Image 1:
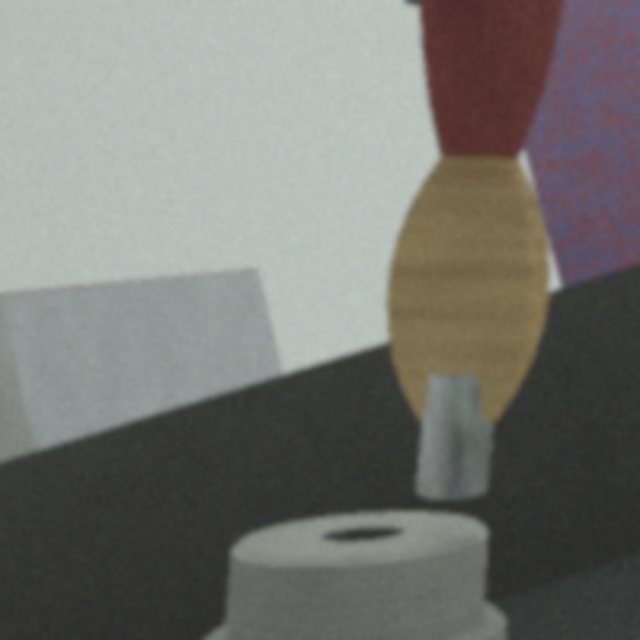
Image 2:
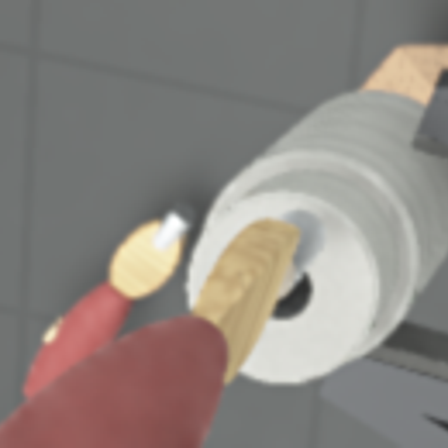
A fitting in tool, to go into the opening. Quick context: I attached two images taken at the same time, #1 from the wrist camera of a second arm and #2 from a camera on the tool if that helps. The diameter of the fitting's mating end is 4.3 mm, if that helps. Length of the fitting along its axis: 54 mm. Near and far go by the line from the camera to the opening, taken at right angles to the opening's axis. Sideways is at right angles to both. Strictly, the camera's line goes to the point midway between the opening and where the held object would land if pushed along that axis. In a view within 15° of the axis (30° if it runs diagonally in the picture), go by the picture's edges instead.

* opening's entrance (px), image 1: (363,533)
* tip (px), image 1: (452,492)
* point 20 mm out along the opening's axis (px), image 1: (383,224)
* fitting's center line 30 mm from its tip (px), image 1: (489,36)
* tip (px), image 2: (299,236)
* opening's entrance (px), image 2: (281,289)
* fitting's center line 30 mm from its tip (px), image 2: (135,412)
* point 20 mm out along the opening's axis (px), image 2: (171,410)
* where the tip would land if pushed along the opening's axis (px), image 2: (311,223)
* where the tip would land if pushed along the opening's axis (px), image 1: (449,535)
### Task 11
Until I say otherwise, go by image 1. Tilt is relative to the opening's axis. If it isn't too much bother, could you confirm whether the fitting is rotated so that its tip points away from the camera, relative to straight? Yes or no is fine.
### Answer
Yes
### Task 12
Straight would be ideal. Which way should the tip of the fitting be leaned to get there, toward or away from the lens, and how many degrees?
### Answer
Toward the lens, 2°
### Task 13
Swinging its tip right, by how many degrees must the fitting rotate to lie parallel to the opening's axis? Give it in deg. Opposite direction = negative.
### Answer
1
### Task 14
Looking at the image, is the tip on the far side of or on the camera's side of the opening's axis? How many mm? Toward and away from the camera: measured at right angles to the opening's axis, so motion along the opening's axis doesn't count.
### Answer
camera's side, 2.5 mm
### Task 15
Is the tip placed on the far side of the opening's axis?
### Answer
no
